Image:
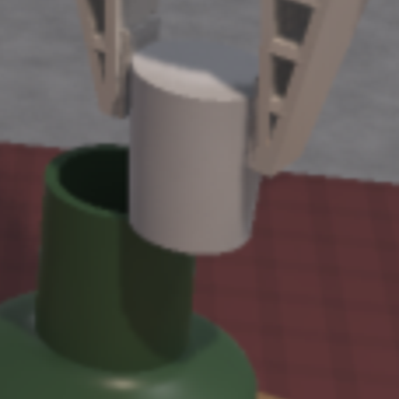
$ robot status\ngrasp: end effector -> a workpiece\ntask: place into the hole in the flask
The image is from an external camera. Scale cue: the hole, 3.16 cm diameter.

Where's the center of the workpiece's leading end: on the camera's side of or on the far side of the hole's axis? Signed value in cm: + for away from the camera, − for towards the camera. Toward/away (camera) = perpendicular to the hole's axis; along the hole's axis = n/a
-1.71
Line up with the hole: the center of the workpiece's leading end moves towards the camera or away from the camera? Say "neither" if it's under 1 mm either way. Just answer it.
away
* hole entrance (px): (123, 180)
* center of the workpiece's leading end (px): (189, 223)
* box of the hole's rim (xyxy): [57, 149, 189, 213]
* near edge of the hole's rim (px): (119, 212)
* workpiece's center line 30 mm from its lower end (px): (200, 102)
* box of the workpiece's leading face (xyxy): [129, 194, 250, 254]
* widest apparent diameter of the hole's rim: 133 px
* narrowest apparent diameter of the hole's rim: 62 px
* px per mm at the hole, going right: 4.2
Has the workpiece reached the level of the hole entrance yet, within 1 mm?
yes
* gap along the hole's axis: 0.03 cm
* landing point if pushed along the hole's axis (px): (189, 224)
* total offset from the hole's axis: 2.35 cm
